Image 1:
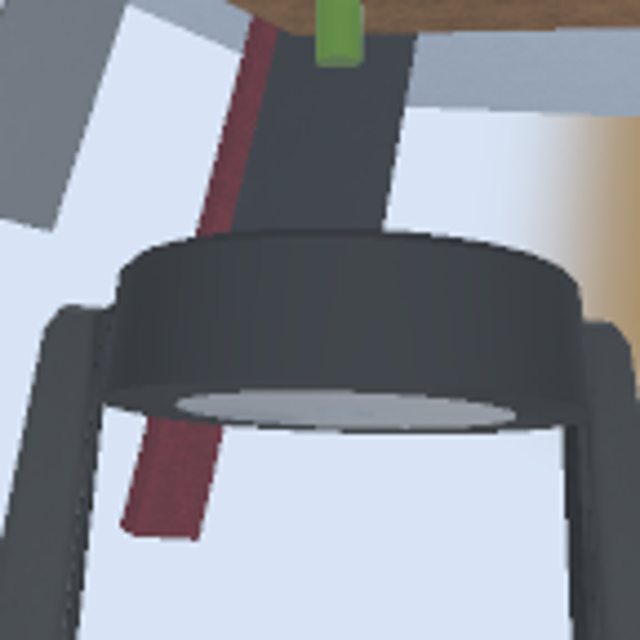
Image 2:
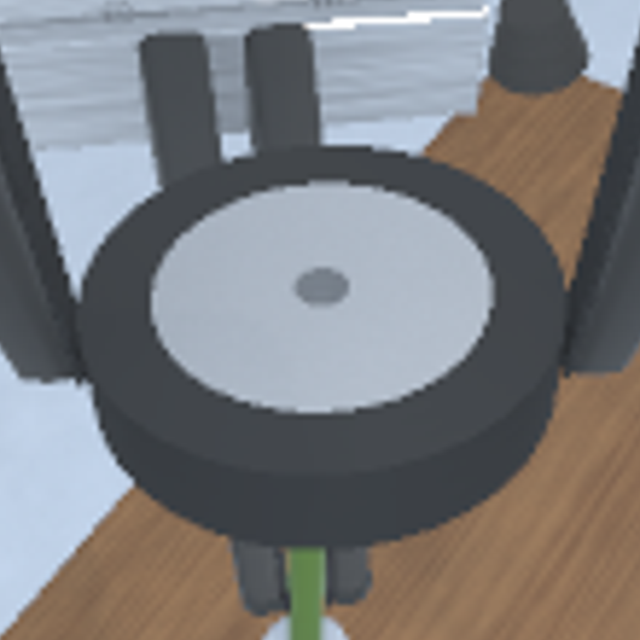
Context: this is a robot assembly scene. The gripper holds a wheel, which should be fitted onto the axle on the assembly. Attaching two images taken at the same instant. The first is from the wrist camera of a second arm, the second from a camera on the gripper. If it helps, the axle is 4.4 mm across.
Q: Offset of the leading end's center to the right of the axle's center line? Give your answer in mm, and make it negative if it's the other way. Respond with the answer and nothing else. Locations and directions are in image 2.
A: 1.6
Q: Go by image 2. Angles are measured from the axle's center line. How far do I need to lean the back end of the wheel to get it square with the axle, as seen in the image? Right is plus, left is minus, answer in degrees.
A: 3°
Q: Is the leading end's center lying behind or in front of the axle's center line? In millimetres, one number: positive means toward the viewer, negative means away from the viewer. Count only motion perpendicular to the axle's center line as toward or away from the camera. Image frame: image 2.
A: 5.0
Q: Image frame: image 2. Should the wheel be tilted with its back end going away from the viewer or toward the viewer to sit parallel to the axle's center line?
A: toward
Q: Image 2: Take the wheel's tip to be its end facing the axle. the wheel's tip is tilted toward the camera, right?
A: yes
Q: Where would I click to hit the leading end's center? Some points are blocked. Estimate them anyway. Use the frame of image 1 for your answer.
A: (348, 281)
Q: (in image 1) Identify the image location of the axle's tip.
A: (338, 62)
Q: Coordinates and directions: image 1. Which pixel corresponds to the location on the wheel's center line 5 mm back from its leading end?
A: (346, 347)
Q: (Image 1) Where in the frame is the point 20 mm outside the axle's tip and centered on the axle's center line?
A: (338, 309)
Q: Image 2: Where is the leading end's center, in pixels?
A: (325, 368)
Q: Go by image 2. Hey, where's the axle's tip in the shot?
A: (307, 436)
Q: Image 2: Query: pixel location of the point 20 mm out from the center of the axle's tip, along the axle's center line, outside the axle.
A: (308, 307)
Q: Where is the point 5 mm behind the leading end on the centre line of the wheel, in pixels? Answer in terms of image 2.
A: (323, 327)
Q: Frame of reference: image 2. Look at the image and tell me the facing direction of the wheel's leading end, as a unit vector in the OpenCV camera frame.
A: [0.02, 0.74, 0.67]
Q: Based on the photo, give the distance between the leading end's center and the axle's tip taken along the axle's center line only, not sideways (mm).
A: 17.7 mm
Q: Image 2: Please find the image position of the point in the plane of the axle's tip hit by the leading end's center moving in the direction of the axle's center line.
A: (322, 479)
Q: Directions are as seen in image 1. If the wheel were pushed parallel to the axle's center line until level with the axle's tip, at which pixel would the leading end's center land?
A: (346, 75)
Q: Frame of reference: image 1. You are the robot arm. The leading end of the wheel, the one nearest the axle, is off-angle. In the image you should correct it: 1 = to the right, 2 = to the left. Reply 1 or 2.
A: 2
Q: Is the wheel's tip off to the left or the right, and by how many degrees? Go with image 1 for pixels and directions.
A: The right, 2°
